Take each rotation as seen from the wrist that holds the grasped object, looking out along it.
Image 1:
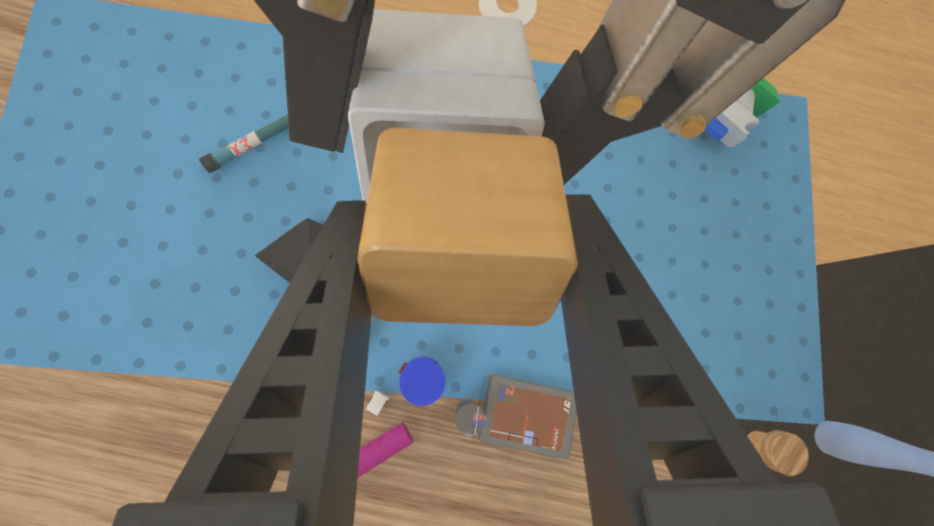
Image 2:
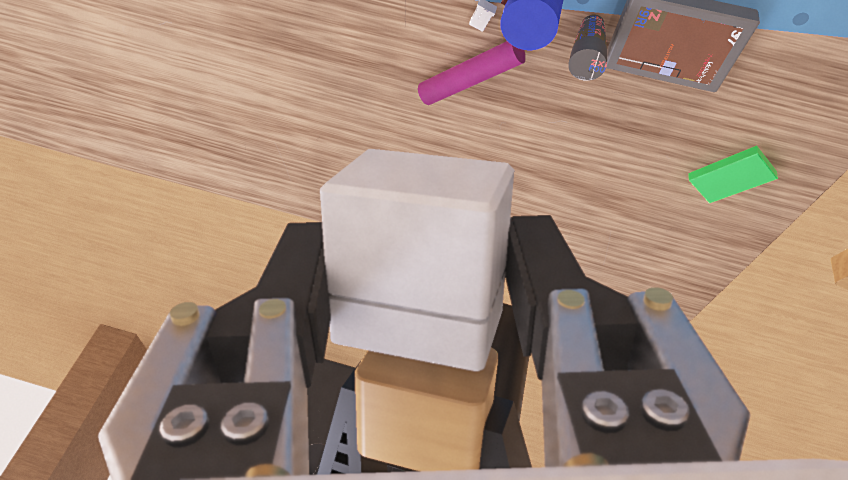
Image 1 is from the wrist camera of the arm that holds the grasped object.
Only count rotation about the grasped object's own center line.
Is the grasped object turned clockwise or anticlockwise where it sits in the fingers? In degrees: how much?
5° clockwise
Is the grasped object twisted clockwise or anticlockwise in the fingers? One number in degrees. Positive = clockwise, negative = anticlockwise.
5
